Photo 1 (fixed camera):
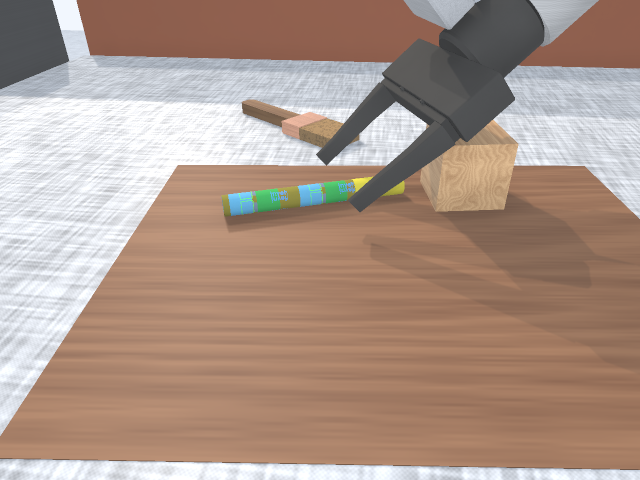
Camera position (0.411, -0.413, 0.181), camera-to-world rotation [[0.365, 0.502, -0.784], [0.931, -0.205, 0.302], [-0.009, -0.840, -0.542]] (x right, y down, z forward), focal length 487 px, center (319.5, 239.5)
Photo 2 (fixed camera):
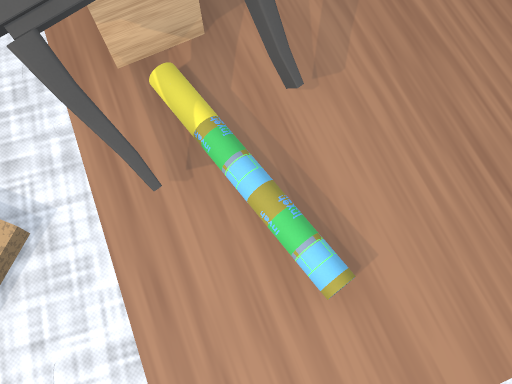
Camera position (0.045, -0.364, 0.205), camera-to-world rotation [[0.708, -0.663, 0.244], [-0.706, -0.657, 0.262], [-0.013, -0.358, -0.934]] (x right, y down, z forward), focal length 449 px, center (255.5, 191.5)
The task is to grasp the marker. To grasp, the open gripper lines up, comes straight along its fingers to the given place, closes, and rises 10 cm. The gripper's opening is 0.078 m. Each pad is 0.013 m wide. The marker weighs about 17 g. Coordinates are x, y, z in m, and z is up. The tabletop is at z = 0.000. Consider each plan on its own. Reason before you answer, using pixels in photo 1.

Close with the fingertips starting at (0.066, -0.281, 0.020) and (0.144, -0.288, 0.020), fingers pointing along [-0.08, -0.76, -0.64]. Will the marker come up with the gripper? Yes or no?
Open fingertips: (319, 160) and (349, 204)
Their height above the table: 0.020 m
Way in: clear.
The fingers overlap it by 0.001 m from their tips.
They meet a corner or a slope.
That's too steep for friction to hold.
Answer: No

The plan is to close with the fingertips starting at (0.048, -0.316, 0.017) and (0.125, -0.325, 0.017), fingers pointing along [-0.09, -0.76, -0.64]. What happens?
Open fingertips: (271, 161) and (290, 205)
Their height above the table: 0.017 m
Way in: clear.
The fingers overlap it by 0.005 m from their tips.
They meet a corner or a slope.
That's too steep for friction to hold.
Answer: It slips out of the fingers as they lift.
